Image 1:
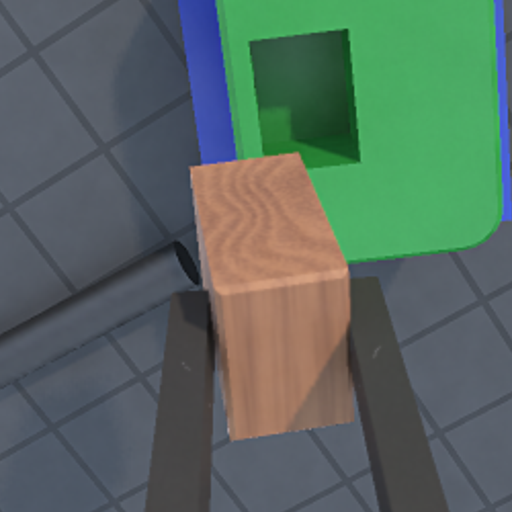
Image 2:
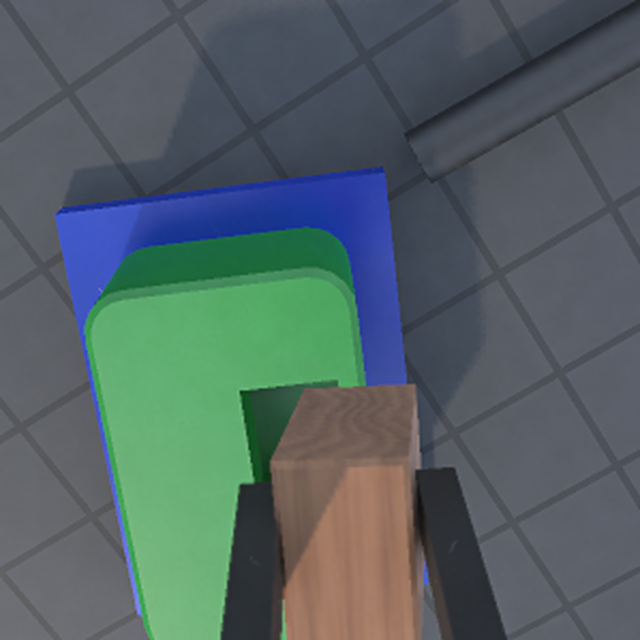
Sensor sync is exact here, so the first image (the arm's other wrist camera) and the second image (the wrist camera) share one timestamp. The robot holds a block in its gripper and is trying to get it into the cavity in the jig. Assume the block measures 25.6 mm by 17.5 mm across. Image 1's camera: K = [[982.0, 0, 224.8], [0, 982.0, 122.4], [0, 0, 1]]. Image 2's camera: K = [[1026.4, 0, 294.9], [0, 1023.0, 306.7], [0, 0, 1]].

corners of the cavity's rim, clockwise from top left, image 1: [248, 41], [348, 28], [361, 162], [265, 174]
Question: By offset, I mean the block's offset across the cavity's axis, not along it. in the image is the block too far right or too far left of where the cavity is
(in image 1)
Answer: too far left
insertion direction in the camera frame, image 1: [0.01, -0.31, 0.95]
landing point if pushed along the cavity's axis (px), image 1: [247, 163]
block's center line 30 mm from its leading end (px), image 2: [349, 540]
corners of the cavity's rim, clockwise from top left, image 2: [239, 390], [337, 379], [353, 505], [259, 515]
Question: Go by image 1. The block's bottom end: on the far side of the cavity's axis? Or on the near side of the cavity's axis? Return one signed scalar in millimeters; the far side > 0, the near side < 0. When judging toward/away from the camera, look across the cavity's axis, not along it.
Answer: 10.5
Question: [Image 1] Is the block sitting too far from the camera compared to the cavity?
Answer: Yes
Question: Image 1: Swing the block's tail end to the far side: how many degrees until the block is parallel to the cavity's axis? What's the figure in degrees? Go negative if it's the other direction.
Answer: -7
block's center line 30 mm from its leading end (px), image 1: [281, 337]
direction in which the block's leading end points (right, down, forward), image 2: [0.14, -0.20, 0.97]
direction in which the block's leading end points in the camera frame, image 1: [-0.12, -0.42, 0.90]
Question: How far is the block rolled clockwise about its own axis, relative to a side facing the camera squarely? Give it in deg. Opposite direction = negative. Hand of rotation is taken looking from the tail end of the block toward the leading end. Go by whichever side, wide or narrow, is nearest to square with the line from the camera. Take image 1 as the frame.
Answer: 9
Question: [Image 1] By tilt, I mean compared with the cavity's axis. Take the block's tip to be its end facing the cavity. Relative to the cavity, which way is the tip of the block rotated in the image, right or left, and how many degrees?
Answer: Left, 7 degrees
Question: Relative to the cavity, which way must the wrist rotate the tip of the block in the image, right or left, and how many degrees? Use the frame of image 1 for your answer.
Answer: Right, 7 degrees
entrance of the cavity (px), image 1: [305, 103]
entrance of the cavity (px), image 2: [297, 449]
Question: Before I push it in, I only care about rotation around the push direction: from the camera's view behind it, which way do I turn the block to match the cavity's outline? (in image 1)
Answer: Counterclockwise
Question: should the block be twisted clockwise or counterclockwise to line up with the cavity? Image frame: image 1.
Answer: counterclockwise
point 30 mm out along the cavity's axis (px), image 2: [296, 529]
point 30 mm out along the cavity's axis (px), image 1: [319, 158]
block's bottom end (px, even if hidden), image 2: [365, 461]
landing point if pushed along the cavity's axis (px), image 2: [356, 390]
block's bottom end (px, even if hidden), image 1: [249, 226]
